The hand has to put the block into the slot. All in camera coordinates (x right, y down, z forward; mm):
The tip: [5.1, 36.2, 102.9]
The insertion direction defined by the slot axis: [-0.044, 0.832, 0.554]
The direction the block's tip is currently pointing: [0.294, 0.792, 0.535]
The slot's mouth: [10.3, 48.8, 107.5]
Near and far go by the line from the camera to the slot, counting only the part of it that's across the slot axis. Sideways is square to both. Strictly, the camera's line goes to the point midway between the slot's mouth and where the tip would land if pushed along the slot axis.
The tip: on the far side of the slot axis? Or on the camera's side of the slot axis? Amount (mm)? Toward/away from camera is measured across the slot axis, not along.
Far side, 2 mm

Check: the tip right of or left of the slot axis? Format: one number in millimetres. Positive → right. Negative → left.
-6

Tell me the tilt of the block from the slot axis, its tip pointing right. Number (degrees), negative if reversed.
19.2

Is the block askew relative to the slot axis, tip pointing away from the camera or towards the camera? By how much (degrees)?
Away, 4.1 deg
